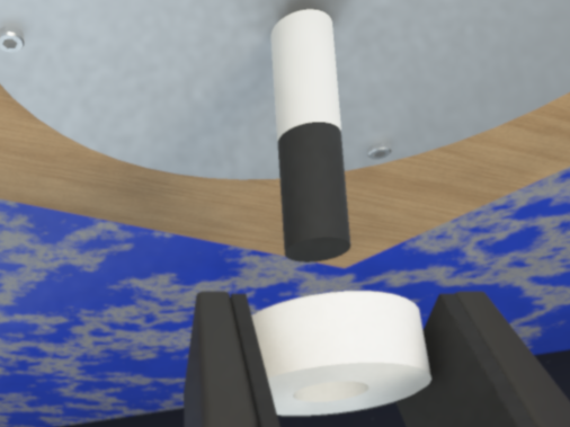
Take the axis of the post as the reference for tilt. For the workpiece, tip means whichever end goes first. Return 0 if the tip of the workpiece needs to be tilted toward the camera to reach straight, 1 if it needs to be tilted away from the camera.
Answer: 0
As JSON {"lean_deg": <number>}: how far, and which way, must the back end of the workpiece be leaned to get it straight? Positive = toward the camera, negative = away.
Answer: {"lean_deg": -5}
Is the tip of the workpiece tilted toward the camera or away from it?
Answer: away
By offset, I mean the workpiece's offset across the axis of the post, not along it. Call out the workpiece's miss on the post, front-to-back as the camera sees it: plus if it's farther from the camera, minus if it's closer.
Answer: +2 mm
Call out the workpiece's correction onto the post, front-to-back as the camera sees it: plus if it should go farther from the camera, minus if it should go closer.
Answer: -2 mm
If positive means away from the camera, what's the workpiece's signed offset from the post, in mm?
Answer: +2 mm
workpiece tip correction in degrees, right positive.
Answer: 3
